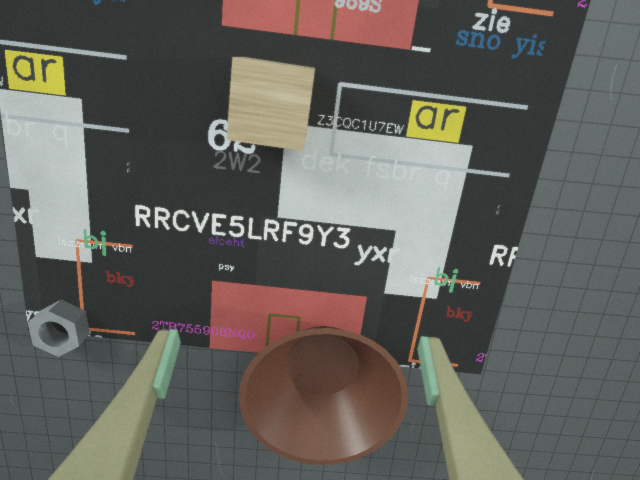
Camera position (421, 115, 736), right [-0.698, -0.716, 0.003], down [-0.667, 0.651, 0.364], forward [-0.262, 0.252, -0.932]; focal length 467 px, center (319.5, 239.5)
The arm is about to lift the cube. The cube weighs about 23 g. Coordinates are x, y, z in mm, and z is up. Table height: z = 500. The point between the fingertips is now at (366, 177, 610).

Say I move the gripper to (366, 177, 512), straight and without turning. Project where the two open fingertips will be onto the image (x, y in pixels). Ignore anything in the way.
(232, 229) and (380, 234)

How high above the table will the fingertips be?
12 mm

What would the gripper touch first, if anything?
Nothing

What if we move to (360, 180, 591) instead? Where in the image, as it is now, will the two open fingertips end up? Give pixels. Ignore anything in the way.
(202, 322) and (414, 328)

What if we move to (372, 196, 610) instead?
(127, 359) and (362, 366)

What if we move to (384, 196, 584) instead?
(127, 297) and (335, 303)

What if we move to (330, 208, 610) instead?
(202, 450) and (416, 455)

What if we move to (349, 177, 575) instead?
(237, 313) and (428, 318)

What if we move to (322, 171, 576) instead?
(295, 348) and (482, 353)

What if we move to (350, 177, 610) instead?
(219, 366) and (451, 373)

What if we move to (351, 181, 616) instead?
(202, 383) and (442, 389)
